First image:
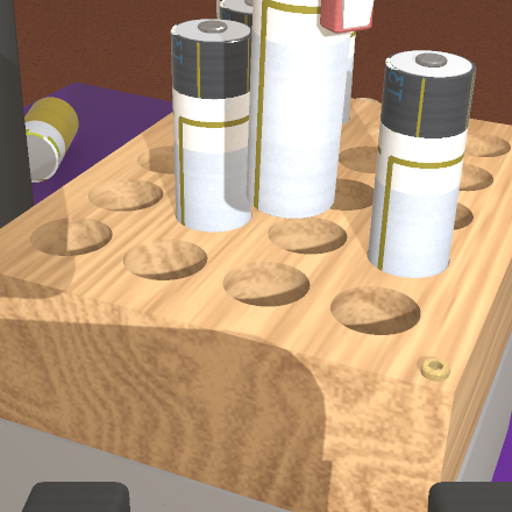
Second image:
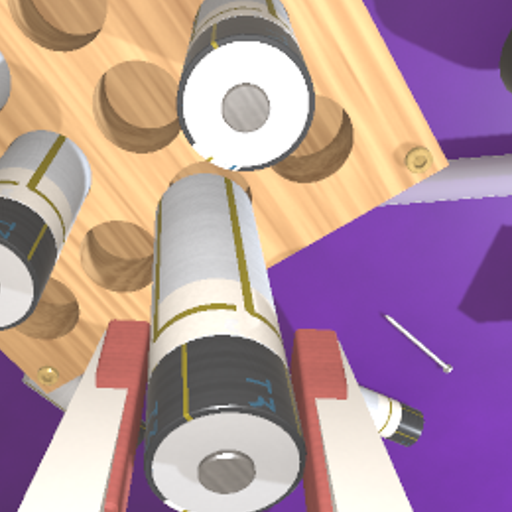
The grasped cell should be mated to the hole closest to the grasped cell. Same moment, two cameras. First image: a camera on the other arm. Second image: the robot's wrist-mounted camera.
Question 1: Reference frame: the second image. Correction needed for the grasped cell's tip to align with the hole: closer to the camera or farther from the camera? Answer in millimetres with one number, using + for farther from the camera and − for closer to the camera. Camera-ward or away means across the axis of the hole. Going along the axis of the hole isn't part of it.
6
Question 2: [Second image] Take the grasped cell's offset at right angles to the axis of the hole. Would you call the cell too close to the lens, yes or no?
Yes
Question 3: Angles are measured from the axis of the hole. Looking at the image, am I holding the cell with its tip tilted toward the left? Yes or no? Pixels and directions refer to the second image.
Yes
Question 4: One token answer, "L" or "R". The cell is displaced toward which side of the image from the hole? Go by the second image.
L
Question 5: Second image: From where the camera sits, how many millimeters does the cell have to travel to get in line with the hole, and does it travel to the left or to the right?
1 mm, to the right
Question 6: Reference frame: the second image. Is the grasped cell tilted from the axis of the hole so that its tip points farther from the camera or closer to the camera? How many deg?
1° closer
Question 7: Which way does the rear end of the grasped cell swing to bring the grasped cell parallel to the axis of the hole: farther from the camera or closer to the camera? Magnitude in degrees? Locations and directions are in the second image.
1° closer
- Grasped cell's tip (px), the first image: (290, 196)
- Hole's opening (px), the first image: (266, 283)
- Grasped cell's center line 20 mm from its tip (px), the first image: (295, 119)
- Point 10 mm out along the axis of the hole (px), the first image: (267, 247)
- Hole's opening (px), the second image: (209, 202)
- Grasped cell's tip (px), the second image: (204, 218)
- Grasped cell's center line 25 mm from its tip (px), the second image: (209, 280)
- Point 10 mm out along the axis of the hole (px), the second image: (207, 219)
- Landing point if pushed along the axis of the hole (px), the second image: (207, 178)
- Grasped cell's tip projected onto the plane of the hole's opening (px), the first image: (286, 276)
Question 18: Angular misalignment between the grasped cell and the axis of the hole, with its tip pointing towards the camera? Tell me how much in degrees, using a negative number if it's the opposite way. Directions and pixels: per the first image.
-4
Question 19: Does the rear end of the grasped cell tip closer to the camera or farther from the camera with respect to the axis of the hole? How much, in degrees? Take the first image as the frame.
4° closer
